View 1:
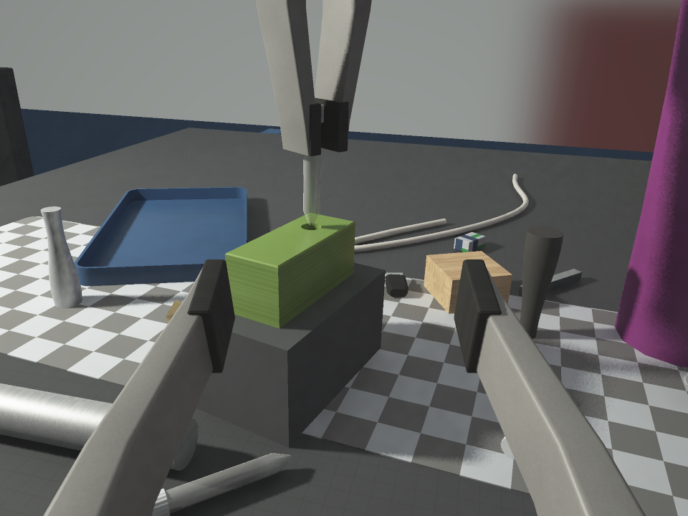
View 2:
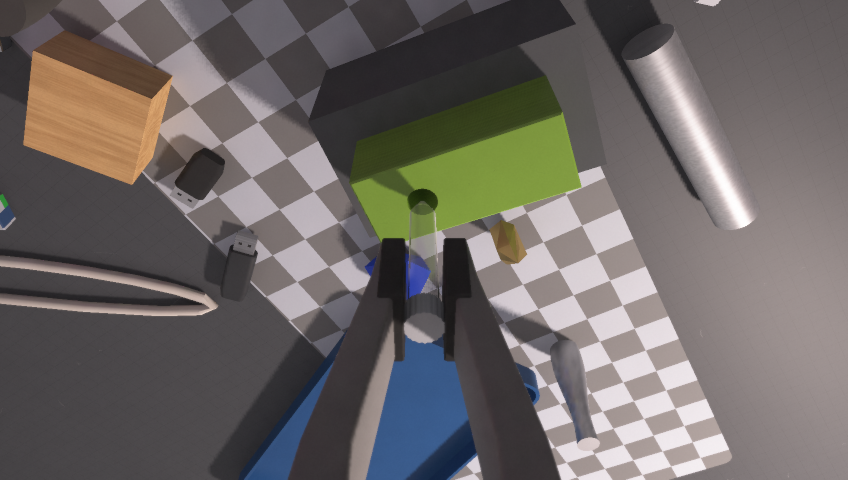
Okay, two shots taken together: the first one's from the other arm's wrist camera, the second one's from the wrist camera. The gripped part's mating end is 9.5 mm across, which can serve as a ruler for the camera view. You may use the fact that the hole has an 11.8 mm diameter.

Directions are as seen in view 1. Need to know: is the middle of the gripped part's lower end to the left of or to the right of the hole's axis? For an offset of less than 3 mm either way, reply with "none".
none
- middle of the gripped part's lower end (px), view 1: (311, 224)
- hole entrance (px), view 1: (311, 226)
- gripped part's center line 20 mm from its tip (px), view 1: (311, 191)
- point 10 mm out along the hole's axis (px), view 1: (311, 210)
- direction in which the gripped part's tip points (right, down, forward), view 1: [-0.04, 0.91, 0.41]
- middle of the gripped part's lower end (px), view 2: (422, 203)
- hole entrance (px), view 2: (422, 202)
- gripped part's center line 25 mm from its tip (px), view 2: (423, 241)
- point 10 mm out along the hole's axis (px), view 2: (422, 216)
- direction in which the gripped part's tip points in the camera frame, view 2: [-0.01, -0.57, 0.82]
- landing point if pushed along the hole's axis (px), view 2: (422, 201)
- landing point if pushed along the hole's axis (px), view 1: (311, 226)
